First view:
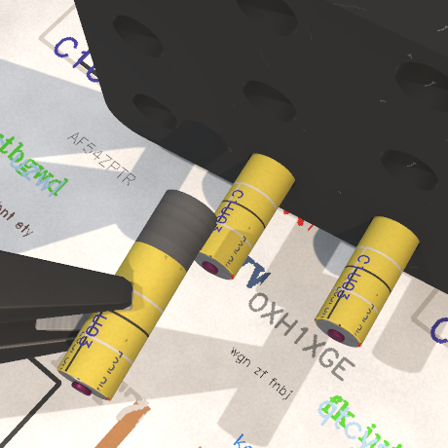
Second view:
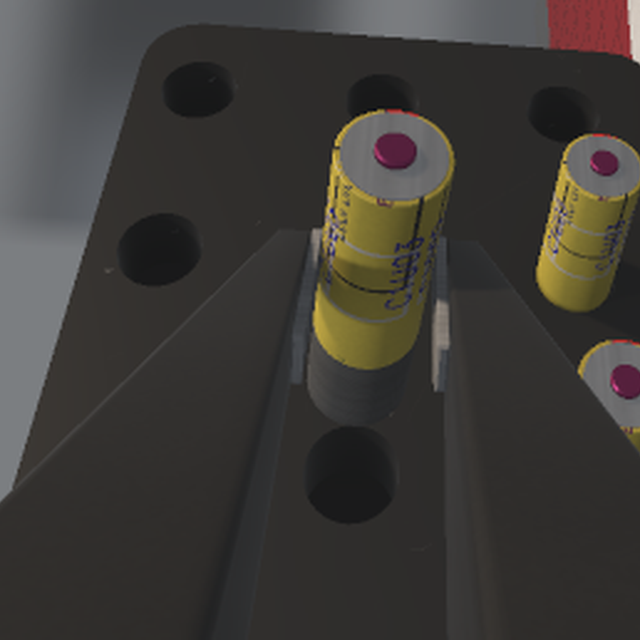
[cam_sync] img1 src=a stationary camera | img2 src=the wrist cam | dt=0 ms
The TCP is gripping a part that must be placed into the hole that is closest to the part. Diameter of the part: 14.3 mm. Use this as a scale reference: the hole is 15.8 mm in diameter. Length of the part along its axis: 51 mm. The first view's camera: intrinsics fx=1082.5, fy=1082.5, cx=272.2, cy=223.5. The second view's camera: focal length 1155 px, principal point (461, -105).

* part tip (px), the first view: (192, 205)
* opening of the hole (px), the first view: (269, 101)
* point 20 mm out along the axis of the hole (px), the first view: (228, 163)
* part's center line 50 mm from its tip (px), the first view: (83, 386)
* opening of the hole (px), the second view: (351, 473)
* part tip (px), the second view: (356, 378)
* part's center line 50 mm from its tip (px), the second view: (394, 154)
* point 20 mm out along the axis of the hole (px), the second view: (355, 413)
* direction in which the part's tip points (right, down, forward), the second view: [-0.14, 0.78, 0.61]
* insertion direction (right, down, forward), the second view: [-0.09, 0.77, 0.63]
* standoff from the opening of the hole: 34.0 mm
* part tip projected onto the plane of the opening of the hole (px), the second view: (350, 484)
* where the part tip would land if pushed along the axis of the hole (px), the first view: (263, 98)

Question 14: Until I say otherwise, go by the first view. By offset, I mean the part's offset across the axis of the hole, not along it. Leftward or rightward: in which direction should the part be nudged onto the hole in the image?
Rightward

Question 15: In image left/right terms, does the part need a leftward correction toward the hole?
No

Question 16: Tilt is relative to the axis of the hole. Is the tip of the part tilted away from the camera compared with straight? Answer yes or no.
no

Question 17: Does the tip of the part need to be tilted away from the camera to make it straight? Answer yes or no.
yes

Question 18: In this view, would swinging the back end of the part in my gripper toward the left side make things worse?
No

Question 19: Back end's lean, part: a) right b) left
a

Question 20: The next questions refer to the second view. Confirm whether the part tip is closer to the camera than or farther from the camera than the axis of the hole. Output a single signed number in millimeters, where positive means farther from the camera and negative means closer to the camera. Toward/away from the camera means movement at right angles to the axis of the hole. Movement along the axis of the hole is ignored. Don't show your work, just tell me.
-1.9
